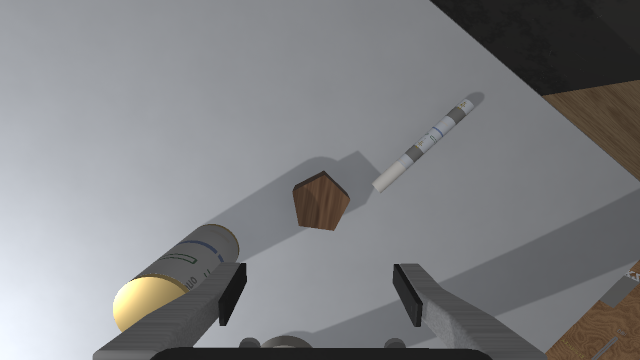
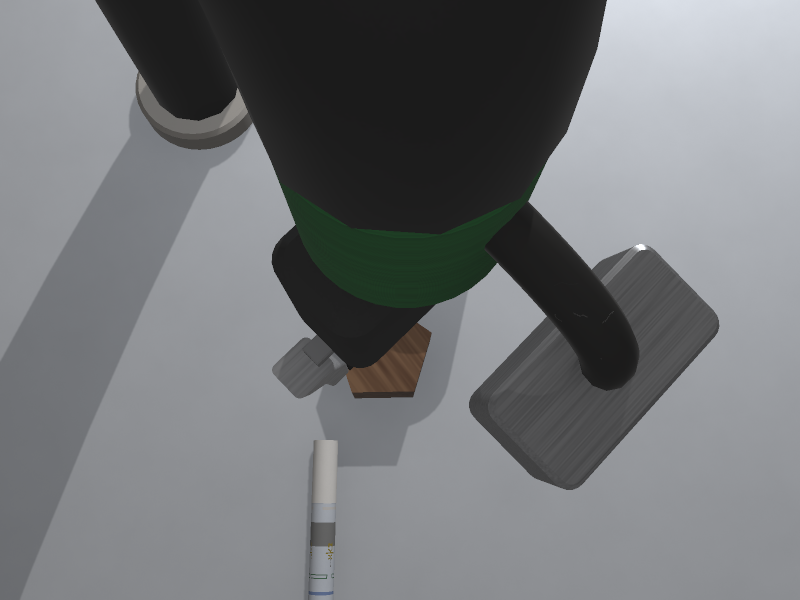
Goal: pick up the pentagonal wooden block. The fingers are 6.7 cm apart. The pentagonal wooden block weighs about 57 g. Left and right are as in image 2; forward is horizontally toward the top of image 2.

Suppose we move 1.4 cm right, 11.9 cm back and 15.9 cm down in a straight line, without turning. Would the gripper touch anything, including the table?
No.
